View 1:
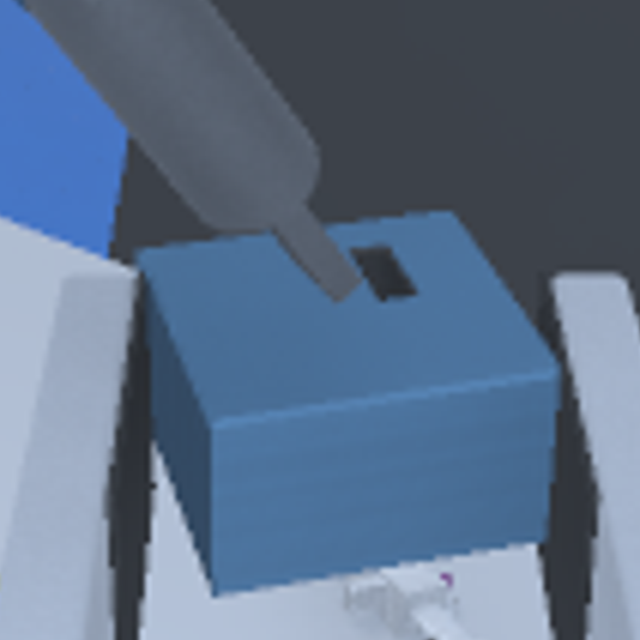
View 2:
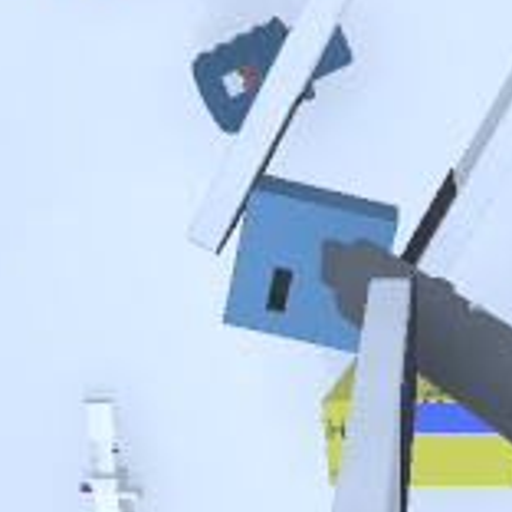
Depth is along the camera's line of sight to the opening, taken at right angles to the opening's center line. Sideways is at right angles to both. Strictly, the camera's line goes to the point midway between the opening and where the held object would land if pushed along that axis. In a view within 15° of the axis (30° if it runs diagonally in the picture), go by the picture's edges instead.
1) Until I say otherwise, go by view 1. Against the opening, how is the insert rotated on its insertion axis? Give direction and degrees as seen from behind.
Anticlockwise 9°
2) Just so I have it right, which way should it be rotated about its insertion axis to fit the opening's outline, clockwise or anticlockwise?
Clockwise
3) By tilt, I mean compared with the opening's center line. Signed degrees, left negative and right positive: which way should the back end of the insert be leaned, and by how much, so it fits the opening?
+31°
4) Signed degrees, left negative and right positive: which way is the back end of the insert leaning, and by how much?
-31°
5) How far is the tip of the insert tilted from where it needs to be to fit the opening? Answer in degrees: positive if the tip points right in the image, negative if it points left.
+31°
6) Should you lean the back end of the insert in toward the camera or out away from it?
away
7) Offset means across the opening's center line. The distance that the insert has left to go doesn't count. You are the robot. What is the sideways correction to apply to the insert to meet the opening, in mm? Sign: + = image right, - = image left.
+5 mm
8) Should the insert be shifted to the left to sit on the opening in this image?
No
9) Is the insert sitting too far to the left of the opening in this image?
Yes
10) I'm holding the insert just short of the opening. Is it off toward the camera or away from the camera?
It's off toward the camera.
